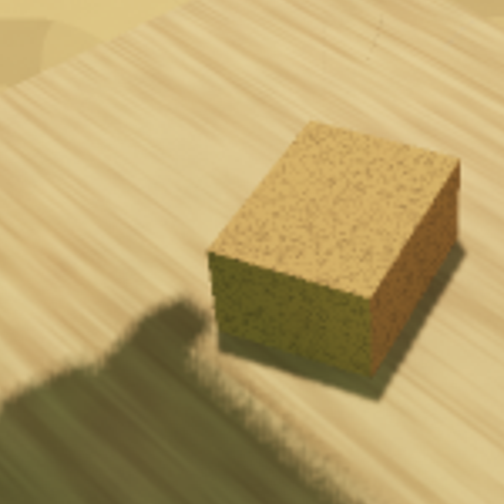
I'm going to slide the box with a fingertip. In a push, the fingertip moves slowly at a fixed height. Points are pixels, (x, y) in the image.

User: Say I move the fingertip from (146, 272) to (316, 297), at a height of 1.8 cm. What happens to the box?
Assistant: It slides, and turns counterclockwise by about 40° (seen from above).
